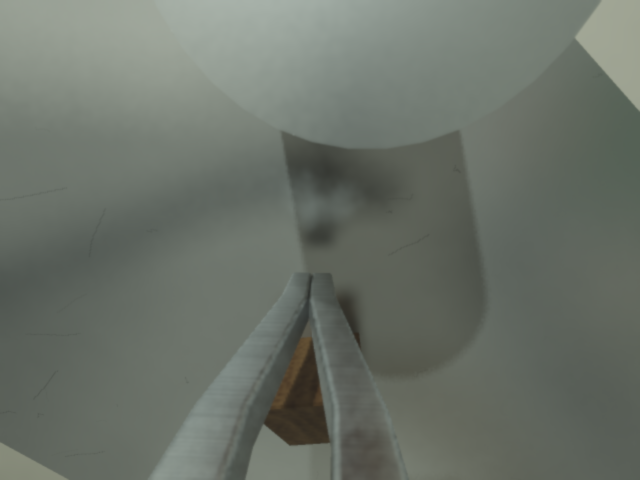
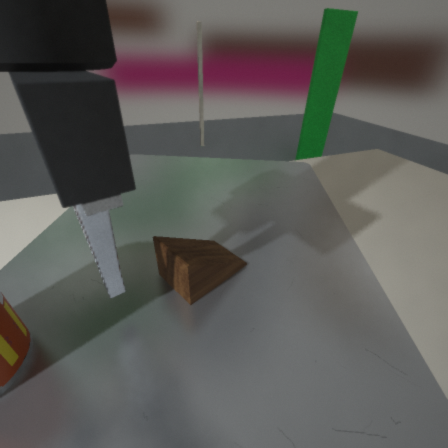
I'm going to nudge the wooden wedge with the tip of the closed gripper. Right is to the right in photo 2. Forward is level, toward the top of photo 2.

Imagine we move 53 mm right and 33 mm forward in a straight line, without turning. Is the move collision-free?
No.
